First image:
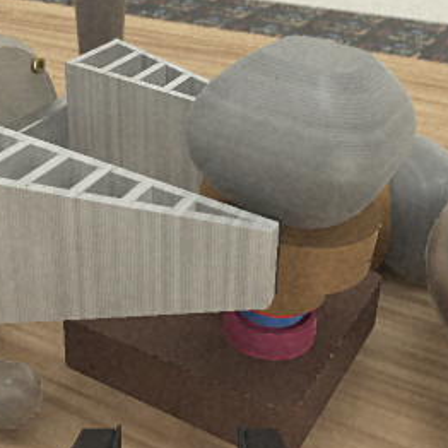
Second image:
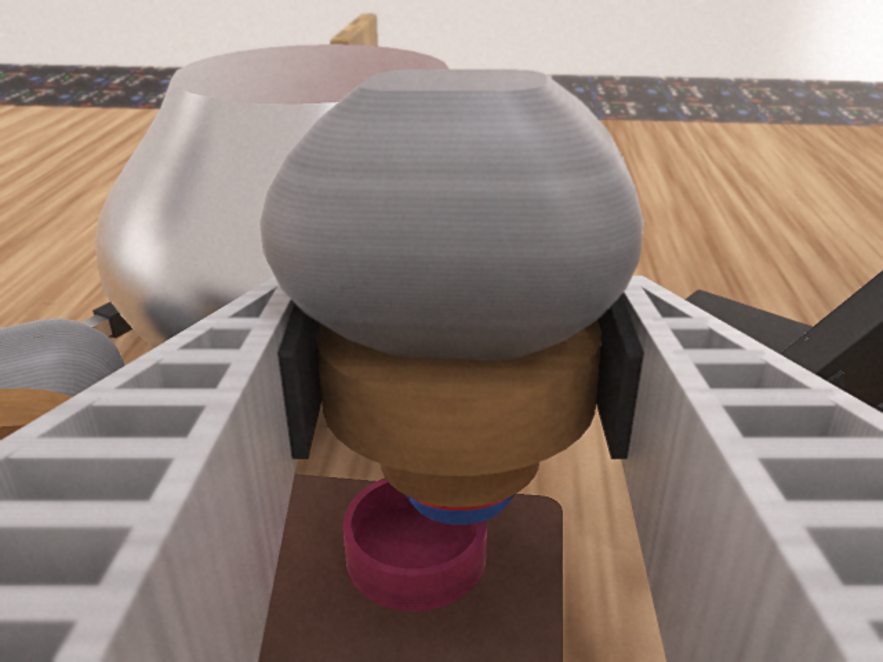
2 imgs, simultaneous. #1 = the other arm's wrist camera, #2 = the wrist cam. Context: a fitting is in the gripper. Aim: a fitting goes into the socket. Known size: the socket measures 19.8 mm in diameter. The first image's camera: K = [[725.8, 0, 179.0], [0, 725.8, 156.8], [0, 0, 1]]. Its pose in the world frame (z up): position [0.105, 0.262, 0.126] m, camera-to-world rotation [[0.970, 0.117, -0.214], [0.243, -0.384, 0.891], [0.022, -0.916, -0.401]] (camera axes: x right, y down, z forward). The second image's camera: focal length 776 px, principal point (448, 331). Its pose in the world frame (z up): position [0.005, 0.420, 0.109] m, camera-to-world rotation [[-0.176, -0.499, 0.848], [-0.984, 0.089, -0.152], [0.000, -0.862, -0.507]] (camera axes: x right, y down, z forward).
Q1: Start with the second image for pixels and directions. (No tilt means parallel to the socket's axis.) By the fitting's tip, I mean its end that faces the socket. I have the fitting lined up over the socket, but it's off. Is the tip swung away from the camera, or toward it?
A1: Toward the camera.
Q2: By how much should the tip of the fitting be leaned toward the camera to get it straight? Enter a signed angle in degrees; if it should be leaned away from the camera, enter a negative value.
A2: -5°
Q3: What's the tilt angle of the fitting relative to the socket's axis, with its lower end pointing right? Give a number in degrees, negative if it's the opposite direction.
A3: 1
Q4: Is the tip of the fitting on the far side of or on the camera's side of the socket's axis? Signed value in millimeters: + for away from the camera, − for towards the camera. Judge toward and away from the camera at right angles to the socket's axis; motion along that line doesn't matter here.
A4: 1.1
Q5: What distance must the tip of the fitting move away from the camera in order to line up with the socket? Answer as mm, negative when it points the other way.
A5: -1.1
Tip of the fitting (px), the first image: (268, 306)
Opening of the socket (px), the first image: (271, 305)
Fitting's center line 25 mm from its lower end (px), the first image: (287, 211)
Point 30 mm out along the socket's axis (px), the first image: (280, 194)
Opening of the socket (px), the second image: (415, 519)
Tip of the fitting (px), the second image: (460, 491)
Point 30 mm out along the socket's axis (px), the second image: (410, 355)
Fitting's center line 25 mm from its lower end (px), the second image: (458, 346)
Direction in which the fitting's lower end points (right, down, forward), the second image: [0.02, 0.90, 0.43]
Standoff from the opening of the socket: 4.5 mm
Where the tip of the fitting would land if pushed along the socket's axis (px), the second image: (460, 513)
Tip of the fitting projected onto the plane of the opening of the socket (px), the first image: (267, 322)
